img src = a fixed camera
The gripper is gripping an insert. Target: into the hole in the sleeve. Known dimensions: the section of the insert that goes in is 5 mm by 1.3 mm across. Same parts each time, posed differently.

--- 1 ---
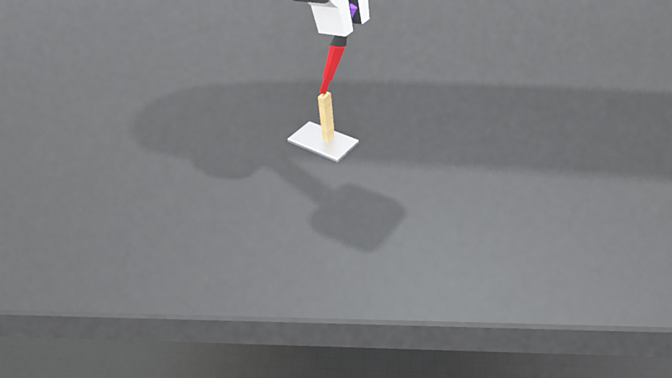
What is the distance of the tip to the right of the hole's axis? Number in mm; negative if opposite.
-1.1
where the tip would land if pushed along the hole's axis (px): (323, 95)

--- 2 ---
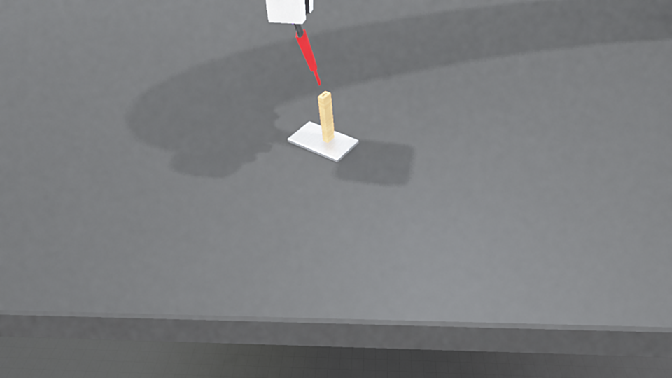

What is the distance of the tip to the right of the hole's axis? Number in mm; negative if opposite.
-2.6
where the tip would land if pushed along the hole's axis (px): (320, 93)

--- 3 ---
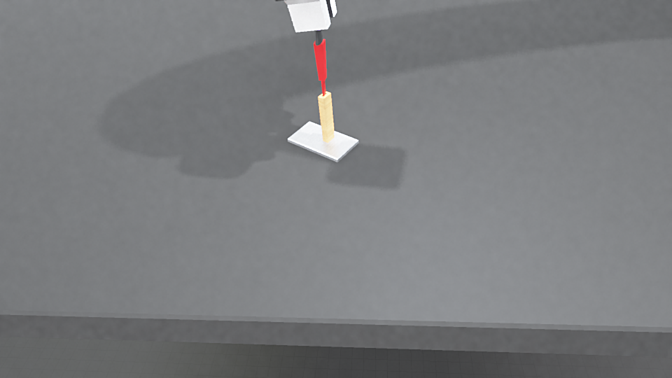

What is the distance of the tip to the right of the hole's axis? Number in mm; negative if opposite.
0.0
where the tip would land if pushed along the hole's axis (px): (324, 94)

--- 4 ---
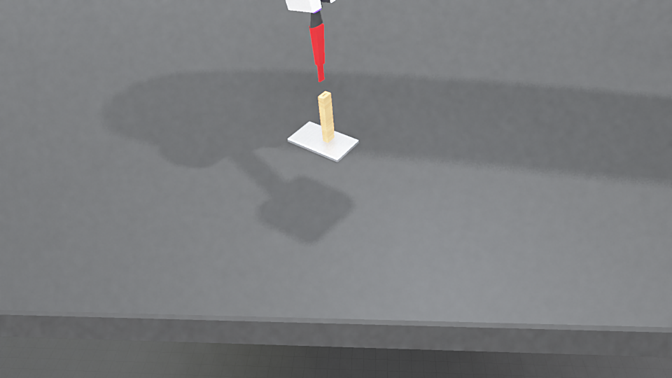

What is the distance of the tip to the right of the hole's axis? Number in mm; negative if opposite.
-1.1
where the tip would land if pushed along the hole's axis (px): (322, 94)

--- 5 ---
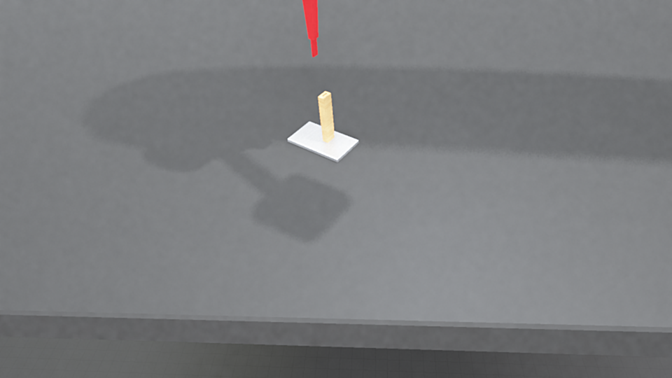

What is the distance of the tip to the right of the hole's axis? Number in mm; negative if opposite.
-3.9
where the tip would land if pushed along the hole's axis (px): (319, 95)
